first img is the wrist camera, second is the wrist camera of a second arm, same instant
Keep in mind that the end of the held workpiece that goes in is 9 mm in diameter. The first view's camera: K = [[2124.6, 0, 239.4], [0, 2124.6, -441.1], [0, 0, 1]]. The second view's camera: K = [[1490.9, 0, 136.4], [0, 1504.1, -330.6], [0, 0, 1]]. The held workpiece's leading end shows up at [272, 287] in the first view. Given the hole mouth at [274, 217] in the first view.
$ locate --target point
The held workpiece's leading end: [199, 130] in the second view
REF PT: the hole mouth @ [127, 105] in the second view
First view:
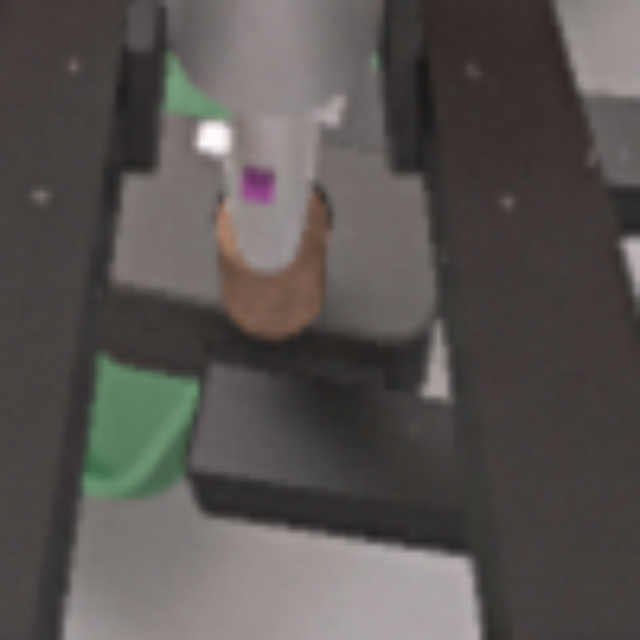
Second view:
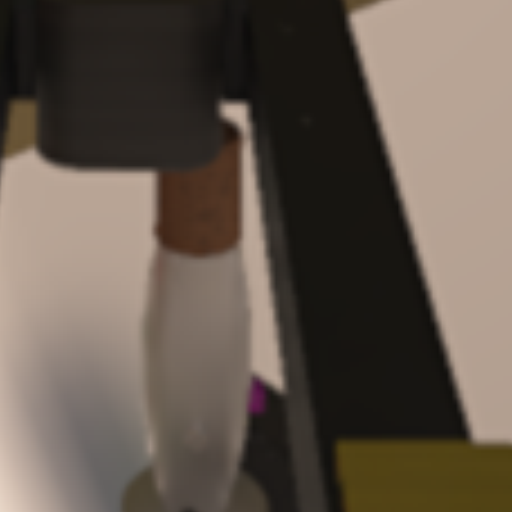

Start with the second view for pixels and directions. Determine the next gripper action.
Move the held workpiece 7 mm to the left and 1 mm further from the camera. Then guide it straight in.
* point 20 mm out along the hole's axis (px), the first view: [279, 99]
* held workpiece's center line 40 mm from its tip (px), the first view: [274, 30]
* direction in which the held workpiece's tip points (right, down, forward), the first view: [0.01, 0.70, 0.71]
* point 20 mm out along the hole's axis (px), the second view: [125, 292]
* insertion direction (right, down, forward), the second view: [0.01, -0.99, -0.12]
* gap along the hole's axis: 2 mm
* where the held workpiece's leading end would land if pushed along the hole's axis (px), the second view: [199, 111]
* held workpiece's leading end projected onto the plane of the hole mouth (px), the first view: [272, 298]
